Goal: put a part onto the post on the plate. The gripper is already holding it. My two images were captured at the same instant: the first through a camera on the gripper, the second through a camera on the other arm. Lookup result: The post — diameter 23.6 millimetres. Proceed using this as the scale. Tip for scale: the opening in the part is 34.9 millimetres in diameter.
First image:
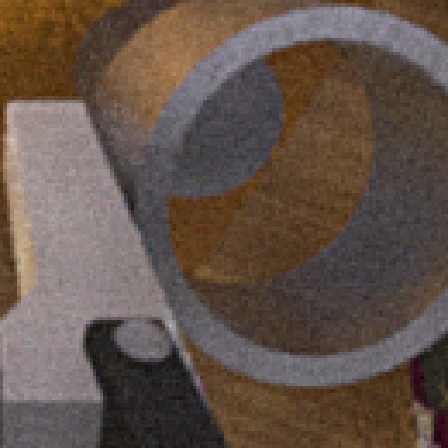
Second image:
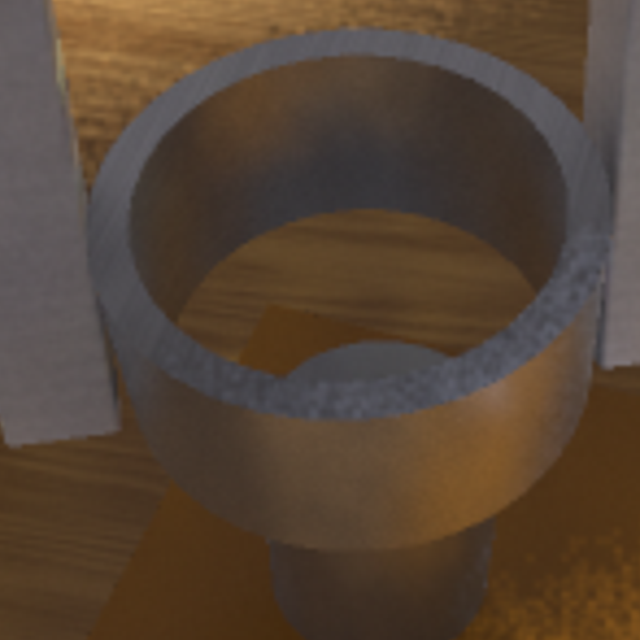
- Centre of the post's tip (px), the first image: [197, 116]
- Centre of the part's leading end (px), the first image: [241, 149]
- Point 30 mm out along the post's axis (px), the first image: [293, 208]
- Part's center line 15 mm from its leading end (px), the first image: [304, 187]
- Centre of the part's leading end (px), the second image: [360, 352]
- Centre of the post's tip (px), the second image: [383, 430]
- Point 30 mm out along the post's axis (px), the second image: [389, 189]
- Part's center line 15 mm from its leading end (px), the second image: [351, 240]
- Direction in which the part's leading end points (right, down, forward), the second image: [0.03, 0.56, 0.83]
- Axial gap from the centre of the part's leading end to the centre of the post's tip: 10.5 mm
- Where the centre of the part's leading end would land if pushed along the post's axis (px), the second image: [360, 427]
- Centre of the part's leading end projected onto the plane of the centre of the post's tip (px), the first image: [212, 122]

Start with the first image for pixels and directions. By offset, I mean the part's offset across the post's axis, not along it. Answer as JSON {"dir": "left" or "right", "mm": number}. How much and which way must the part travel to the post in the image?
{"dir": "left", "mm": 2.1}

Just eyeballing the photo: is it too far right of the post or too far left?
It's too far right.

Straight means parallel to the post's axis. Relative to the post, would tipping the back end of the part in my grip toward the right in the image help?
No

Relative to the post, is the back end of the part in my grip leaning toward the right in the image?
Yes

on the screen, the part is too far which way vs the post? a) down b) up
a

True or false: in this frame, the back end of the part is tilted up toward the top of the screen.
True
